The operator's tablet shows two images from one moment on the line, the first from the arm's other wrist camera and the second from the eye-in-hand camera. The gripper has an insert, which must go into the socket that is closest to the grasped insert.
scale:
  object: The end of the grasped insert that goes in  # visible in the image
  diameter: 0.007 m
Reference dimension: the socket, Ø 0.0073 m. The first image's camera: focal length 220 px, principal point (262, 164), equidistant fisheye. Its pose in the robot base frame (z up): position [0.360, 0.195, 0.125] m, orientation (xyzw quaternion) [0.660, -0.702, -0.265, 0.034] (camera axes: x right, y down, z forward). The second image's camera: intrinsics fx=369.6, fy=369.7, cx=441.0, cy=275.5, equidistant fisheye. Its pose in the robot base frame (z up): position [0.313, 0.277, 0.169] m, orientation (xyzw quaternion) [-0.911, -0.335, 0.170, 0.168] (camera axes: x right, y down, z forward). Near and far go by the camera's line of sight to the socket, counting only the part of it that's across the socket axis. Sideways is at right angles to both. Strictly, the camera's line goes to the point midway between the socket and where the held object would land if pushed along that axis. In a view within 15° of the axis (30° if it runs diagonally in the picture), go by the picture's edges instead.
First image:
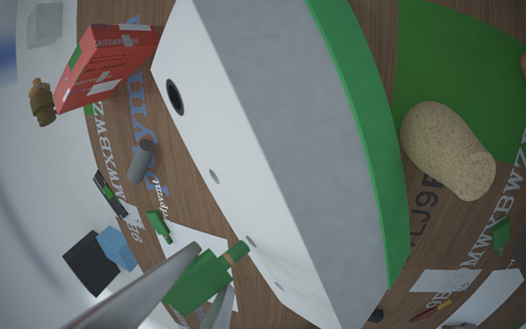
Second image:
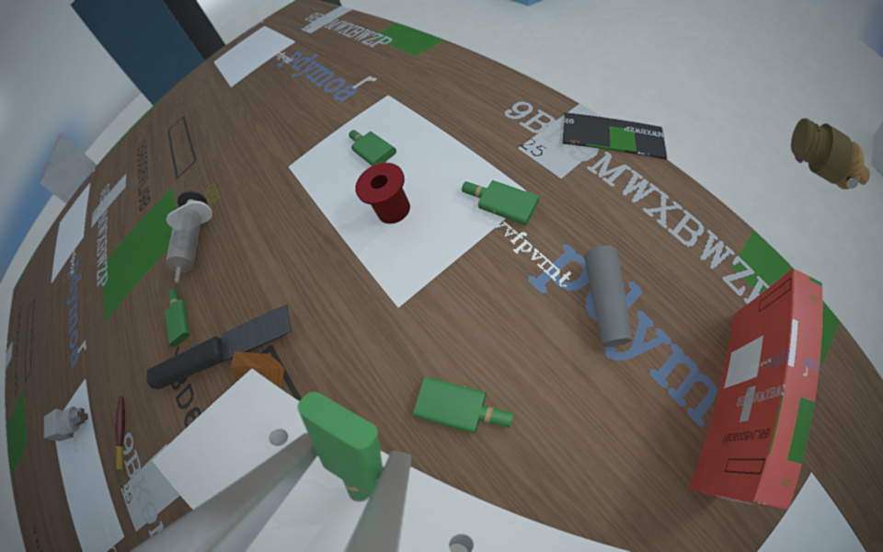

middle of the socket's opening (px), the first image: (251, 241)
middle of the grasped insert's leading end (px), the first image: (245, 245)
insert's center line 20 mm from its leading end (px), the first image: (211, 272)
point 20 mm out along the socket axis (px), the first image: (217, 268)
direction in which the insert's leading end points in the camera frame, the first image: [0.72, -0.49, 0.49]
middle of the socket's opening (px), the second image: (359, 491)
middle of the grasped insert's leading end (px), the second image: (359, 491)
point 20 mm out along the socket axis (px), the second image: (350, 465)
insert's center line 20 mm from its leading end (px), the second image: (349, 464)
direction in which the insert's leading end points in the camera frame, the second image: [-0.06, 0.81, 0.58]
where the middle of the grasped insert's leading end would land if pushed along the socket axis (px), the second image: (360, 494)
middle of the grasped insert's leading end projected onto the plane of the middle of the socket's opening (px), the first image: (251, 240)

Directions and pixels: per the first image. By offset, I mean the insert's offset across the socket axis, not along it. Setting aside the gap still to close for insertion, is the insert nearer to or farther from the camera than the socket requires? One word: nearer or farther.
nearer

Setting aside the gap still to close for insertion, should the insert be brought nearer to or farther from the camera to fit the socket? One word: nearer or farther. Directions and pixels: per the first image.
farther

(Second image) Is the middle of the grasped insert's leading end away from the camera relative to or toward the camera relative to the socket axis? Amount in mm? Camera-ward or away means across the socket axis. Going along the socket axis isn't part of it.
1.2 mm toward

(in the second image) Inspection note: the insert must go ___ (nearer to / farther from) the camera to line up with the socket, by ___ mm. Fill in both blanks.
Farther from, 1.2 mm
